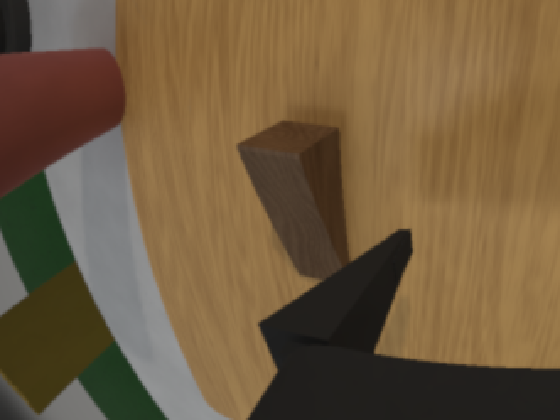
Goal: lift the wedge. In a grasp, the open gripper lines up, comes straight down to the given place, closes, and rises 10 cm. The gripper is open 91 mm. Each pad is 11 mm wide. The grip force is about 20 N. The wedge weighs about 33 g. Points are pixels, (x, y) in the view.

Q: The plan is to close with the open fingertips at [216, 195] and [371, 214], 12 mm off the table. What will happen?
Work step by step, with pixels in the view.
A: Way in: clear.
The fingers overlap it by 13 mm from their tips.
Width at the pads: 31 mm
Once gripped, the pads press on it about 5° from head-on.
Weight: about 33 g
Center of mass: [302, 195], 7 mm horizontally from the middle of where it's gripped
The pads can hold that.
Answer: It's held firmly, and lifts cleanly.
